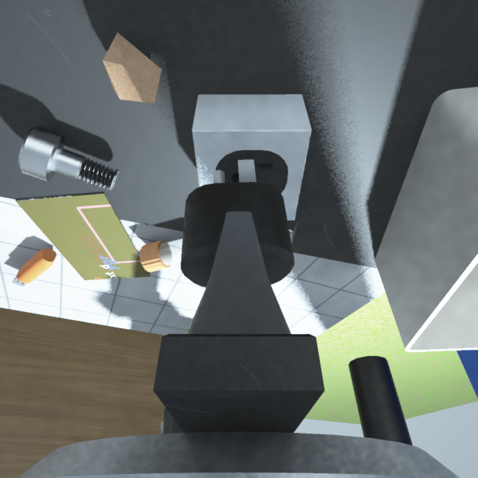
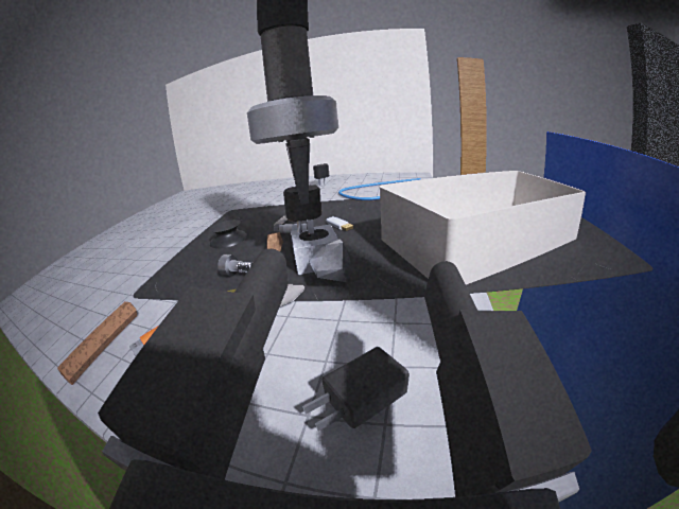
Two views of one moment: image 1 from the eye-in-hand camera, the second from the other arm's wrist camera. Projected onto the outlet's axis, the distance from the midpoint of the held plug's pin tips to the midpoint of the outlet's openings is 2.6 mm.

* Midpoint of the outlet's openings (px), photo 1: (251, 178)
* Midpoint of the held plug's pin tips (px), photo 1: (233, 173)
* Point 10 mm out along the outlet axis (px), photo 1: (252, 194)
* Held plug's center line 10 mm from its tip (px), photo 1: (234, 190)
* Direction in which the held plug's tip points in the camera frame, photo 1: [-0.04, -0.80, 0.60]
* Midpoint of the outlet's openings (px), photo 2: (313, 234)
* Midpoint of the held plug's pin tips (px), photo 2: (305, 231)
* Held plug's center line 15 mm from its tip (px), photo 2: (304, 218)
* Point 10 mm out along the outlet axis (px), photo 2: (312, 225)
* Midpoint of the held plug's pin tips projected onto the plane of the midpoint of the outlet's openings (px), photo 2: (305, 234)
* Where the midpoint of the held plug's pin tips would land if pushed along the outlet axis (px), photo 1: (233, 169)

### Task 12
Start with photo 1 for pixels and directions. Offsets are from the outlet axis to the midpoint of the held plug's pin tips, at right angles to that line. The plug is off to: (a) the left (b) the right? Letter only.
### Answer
a

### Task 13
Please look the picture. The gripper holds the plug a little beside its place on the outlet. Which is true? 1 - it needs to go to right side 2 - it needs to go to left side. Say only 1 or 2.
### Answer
1

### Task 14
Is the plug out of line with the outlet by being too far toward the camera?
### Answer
Yes

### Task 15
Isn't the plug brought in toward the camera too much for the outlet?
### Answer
Yes

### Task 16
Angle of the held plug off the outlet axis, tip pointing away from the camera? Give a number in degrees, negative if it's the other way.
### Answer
-3

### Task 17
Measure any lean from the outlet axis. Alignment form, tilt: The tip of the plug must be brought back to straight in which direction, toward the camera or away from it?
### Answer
The tip must be brought back 3° away from the camera.

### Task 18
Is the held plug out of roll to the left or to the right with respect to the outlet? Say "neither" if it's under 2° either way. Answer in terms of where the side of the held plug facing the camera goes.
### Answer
neither

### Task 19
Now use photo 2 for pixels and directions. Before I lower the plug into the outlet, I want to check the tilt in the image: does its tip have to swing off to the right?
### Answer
Yes

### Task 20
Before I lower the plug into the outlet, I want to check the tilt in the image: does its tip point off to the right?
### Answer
No
